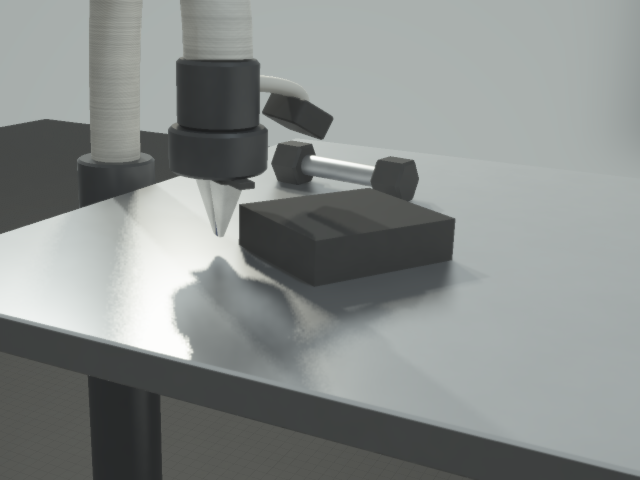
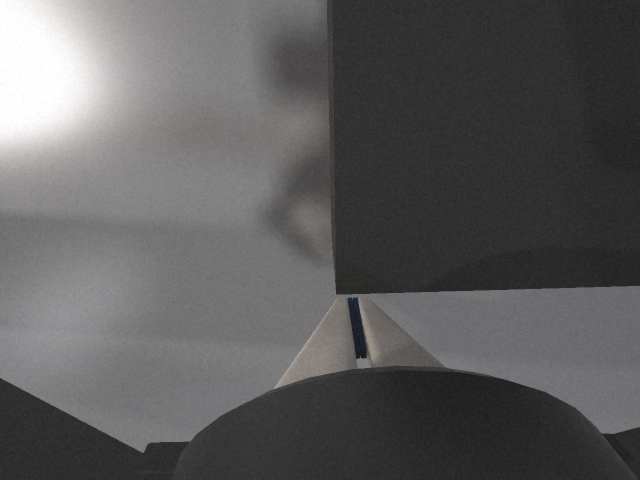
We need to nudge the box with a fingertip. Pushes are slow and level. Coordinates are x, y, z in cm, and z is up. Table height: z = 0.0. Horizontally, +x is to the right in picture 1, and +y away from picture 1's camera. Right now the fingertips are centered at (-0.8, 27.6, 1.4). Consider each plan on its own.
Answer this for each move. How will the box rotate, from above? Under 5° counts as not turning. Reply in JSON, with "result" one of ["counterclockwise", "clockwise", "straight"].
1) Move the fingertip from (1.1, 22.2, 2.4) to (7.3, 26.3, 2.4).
{"result": "straight"}
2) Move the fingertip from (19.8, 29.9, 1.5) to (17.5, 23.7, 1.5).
{"result": "clockwise"}
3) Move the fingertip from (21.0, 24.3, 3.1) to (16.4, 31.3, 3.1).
{"result": "counterclockwise"}
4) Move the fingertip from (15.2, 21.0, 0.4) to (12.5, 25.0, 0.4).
{"result": "straight"}
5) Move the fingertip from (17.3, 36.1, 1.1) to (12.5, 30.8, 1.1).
{"result": "straight"}
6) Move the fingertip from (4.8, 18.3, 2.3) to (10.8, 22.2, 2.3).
{"result": "counterclockwise"}
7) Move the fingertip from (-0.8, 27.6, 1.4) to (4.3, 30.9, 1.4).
{"result": "clockwise"}
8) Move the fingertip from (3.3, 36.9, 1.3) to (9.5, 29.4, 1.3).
{"result": "straight"}
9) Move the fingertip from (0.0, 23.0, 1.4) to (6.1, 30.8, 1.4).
{"result": "clockwise"}
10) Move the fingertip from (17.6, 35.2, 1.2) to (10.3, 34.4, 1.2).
{"result": "counterclockwise"}
